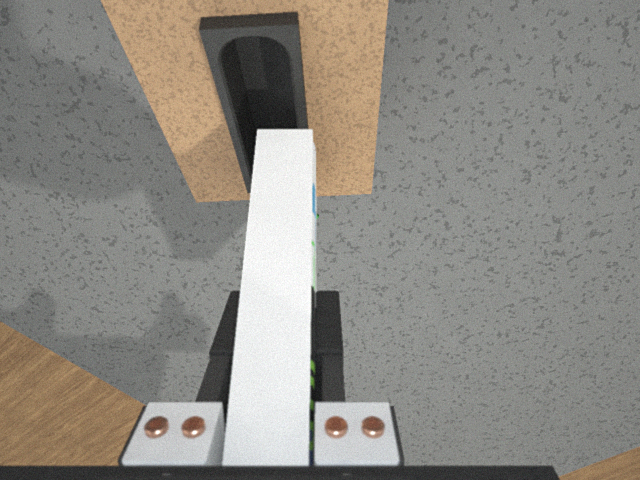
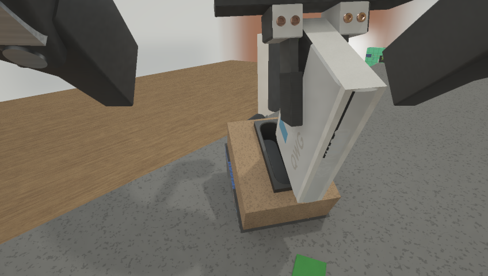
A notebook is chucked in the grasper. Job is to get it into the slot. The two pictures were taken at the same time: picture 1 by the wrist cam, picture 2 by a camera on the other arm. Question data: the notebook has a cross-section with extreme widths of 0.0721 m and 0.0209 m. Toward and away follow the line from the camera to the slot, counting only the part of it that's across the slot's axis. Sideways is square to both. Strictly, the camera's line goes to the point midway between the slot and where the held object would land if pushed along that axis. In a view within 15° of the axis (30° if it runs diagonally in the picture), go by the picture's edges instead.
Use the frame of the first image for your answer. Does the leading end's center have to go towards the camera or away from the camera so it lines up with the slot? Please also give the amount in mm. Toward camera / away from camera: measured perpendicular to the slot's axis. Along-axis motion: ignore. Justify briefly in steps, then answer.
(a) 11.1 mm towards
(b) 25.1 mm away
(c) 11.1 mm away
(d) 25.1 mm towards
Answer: The first image: leading end at [290, 195], slot at [267, 126]
The second image: leading end at [296, 163], slot at [278, 149]
Let g be the gap along the axis, d the offset away from the first image's camera, and s the offset to the right in the first image
s ≈ 9.6 mm
In the first image it looks 26.7 mm out along the axis: 0.71 g + 0.71 d - 0.03 s = 26.7
In the second image it looks -7.7 mm out along the axis: 0.62 g - 0.73 d + 0.27 s = -7.7
Solving: g = 12.9 mm, d = 25.1 mm
=> d

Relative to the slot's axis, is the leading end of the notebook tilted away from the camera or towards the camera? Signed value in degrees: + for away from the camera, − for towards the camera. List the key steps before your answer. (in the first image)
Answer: If it were straight, the notebook would be seen about 53° from end-on
It's seen about 52° from end-on
Its rear end leans 53 - 52 = 1° towards the camera, so its leading end points away from the camera
=> 1

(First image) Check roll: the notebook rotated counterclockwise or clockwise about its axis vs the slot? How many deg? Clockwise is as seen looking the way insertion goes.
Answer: Clockwise, 3°

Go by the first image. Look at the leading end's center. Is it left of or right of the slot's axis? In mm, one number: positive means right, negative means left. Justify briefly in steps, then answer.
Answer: Leading end at [290, 195], slot at [267, 126]
Gap along the axis ≈ 13.0 mm
Pushed straight in, it lands at [290, 170]
Its miss has a component of 24.2 px right
Scale that way ≈ 2.52 px/mm
Offset = 24.2 / 2.52 = 9.6 mm
=> 9.6

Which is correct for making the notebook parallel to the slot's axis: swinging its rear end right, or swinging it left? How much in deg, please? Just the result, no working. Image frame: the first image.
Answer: Right, 2°

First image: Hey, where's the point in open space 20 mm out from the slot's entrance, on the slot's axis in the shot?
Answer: [265, 167]

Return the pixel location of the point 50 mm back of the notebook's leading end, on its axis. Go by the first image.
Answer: [285, 308]

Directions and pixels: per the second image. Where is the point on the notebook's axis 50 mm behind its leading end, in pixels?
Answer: [309, 122]

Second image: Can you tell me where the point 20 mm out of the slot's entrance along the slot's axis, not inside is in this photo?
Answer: [281, 136]

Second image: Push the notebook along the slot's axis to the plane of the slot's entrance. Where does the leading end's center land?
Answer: [293, 171]

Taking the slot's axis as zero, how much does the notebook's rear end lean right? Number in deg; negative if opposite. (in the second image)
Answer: -2

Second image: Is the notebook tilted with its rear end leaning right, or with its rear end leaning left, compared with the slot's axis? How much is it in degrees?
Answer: Left, 2°
